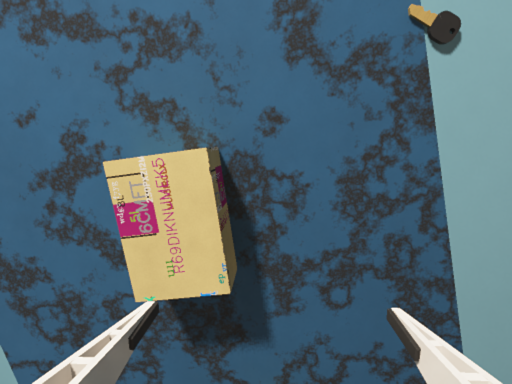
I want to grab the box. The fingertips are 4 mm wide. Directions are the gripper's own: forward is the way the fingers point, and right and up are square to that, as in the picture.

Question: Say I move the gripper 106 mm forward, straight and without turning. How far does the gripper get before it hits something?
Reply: About 84 mm

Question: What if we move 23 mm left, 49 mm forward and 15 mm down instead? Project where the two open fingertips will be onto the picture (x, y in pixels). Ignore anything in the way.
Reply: (157, 277) and (303, 280)

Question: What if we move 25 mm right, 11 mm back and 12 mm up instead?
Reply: (218, 295) and (487, 302)

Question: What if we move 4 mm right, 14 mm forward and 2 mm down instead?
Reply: (182, 292) and (380, 297)
